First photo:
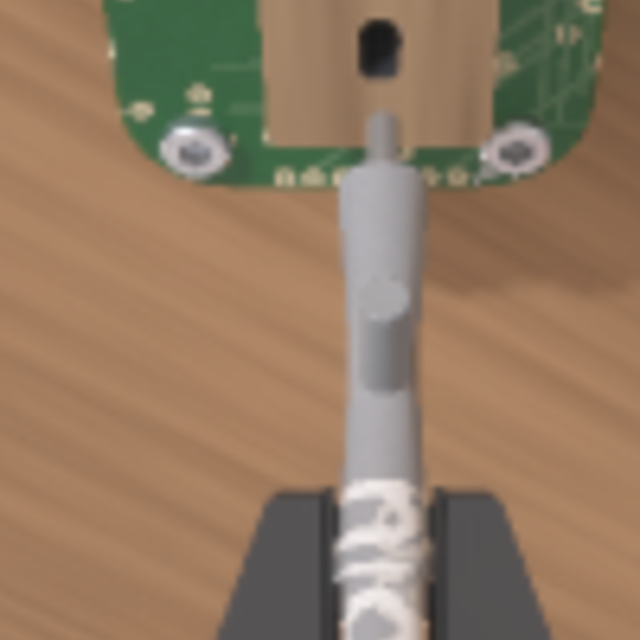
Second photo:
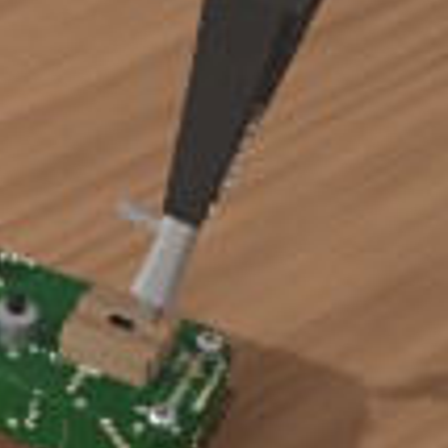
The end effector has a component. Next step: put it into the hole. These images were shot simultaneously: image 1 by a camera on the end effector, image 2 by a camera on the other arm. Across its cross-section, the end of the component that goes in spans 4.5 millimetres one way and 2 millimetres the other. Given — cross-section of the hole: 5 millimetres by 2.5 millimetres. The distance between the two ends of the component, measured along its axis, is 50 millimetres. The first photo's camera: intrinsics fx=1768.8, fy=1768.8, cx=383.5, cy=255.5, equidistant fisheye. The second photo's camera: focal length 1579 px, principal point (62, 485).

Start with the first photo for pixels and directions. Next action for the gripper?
Swing the component's rear end 8° nearer to the camera, pivoting on its tip. Shift the component 4.2 mm nearer to the camera. Then guide it straight in.
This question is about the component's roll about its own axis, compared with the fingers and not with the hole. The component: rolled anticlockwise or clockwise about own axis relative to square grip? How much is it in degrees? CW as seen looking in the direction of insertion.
Unclear from this view: somewhere between 23° clockwise and 6° anticlockwise. A closer look or another angle would help.
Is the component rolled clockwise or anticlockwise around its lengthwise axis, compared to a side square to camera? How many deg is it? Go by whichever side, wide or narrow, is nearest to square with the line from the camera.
Unclear from this view: somewhere between 22° clockwise and 6° anticlockwise. I'd look again from closer, or from another side.
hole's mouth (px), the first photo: (379, 50)
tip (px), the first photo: (383, 132)
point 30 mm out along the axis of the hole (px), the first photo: (381, 436)
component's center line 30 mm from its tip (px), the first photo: (383, 564)
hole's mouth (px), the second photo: (122, 322)
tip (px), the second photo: (146, 316)
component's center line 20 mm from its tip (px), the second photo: (179, 232)
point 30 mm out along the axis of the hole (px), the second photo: (147, 185)
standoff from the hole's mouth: 3.1 mm
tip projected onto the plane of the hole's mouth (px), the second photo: (144, 329)
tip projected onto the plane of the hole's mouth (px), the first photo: (383, 98)
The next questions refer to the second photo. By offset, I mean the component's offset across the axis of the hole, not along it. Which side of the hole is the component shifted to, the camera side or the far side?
The camera side, 0.9 mm.
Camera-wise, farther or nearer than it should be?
Nearer
